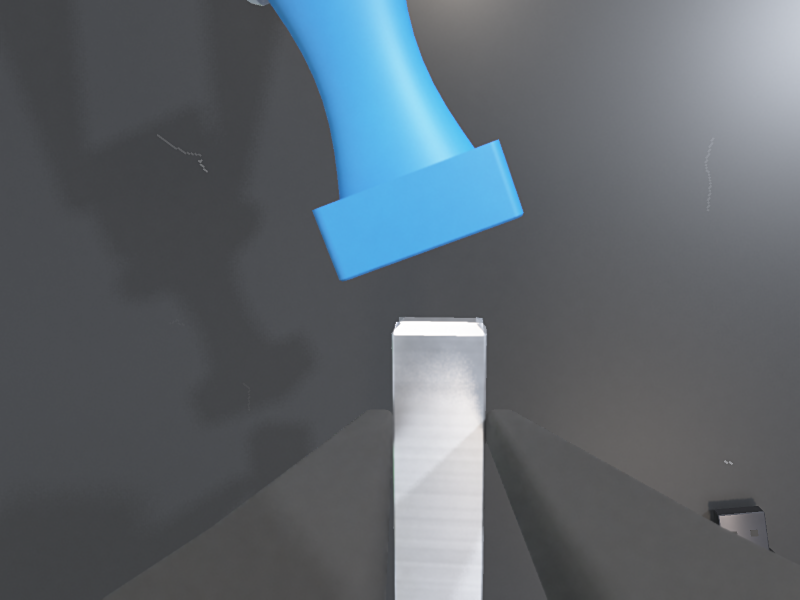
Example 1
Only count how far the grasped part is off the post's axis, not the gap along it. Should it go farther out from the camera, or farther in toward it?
Farther out from the camera, 5.5 mm.
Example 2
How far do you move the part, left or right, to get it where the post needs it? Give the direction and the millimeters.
1.3 mm right
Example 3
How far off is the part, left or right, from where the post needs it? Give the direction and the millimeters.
1.3 mm left
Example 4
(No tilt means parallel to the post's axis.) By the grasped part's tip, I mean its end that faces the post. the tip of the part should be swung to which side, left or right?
left
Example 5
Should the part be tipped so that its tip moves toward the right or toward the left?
Its tip should move toward the left.
